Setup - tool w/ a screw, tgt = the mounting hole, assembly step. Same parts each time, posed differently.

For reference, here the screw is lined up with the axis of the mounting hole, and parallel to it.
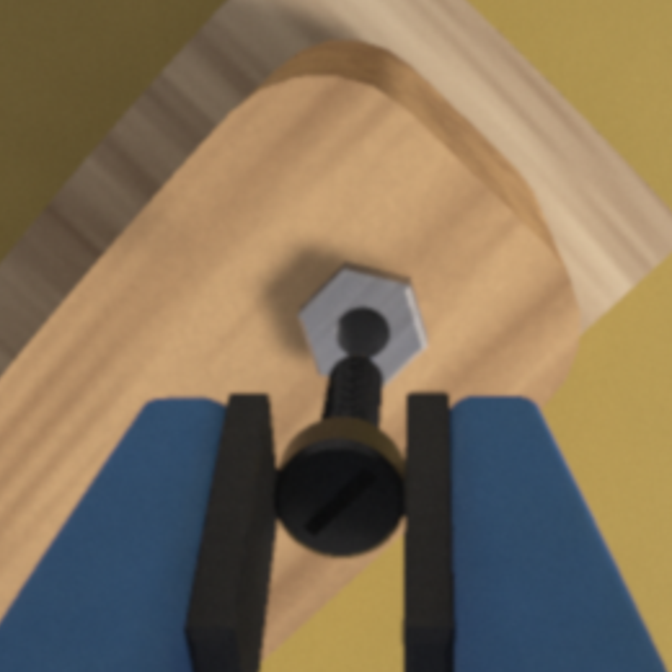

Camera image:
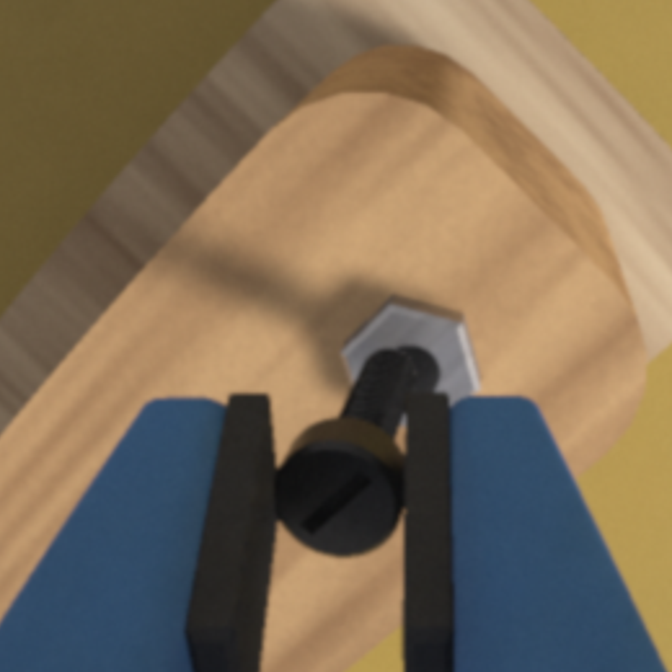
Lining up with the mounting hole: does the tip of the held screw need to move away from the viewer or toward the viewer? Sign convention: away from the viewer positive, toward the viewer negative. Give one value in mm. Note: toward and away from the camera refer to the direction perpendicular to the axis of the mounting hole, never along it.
1
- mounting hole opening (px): [410, 373]
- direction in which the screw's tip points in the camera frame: [0.13, -0.50, 0.85]

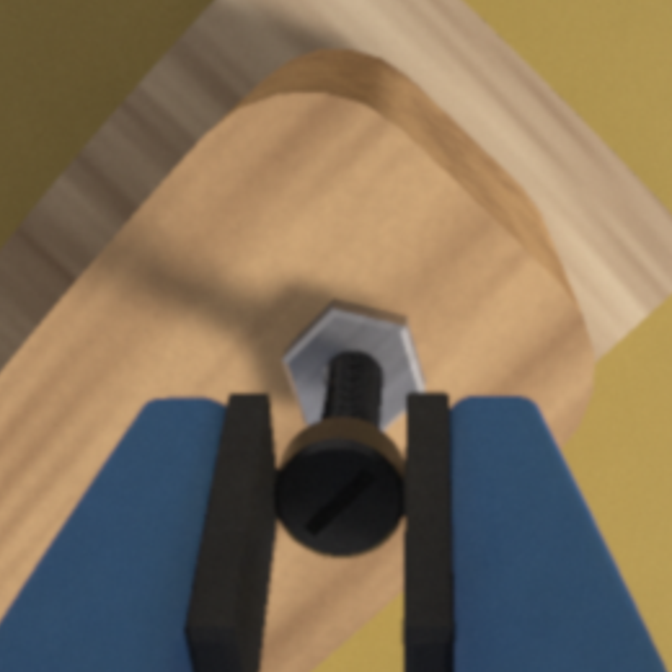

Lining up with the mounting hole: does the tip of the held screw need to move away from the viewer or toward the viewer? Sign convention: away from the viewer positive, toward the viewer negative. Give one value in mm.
0
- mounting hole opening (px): [353, 378]
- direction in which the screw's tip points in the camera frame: [0.00, -0.48, 0.88]

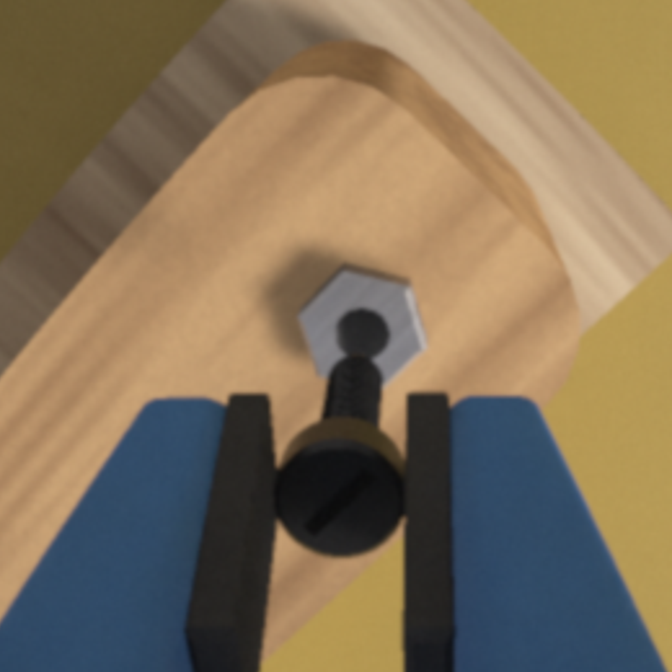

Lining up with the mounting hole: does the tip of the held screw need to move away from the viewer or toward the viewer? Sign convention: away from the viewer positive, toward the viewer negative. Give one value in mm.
0
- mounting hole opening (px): [362, 334]
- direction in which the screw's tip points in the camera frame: [0.00, -0.48, 0.88]

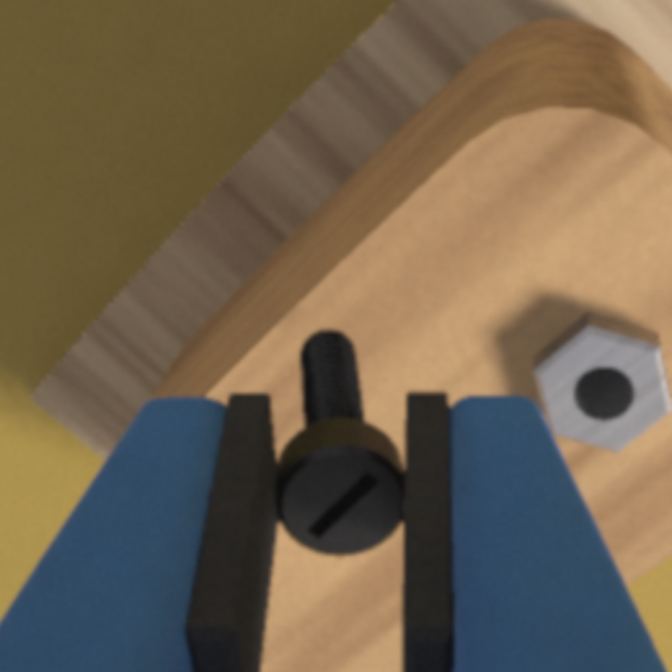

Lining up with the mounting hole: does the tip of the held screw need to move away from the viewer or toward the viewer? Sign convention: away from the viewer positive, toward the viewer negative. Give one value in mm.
1
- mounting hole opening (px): [604, 393]
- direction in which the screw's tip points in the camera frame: [-0.11, -0.58, 0.81]

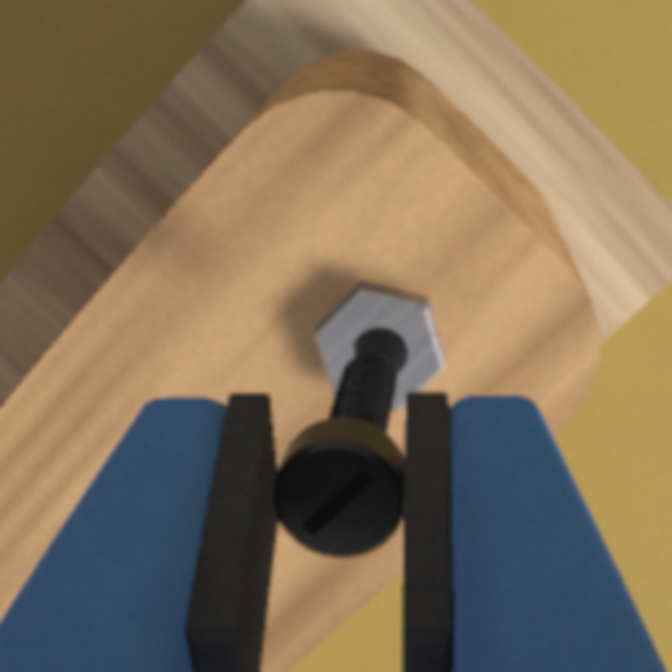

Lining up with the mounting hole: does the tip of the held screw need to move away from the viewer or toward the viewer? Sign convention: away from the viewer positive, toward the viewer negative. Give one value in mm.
1
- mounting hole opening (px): [379, 353]
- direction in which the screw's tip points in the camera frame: [0.05, -0.49, 0.87]

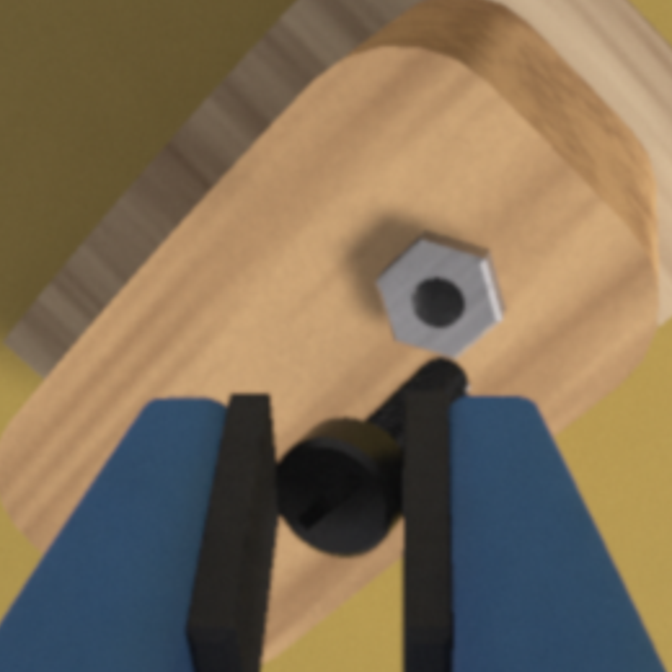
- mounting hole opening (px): [438, 302]
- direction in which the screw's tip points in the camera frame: [0.34, -0.46, 0.82]

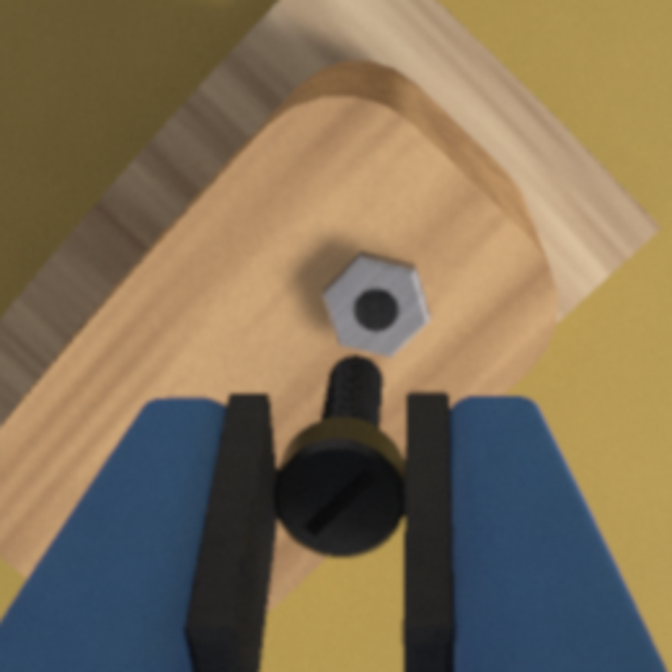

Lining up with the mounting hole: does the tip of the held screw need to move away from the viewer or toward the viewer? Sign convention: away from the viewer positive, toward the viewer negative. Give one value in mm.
4
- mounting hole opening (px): [376, 309]
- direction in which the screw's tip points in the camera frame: [0.00, -0.48, 0.88]
